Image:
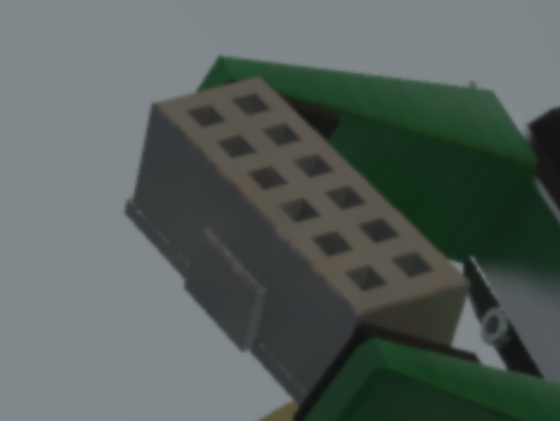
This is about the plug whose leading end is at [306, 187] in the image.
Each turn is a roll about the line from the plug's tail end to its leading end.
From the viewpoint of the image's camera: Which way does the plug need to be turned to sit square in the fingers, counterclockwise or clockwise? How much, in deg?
16 degrees clockwise
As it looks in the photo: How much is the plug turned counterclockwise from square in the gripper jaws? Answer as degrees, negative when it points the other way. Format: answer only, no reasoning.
+16
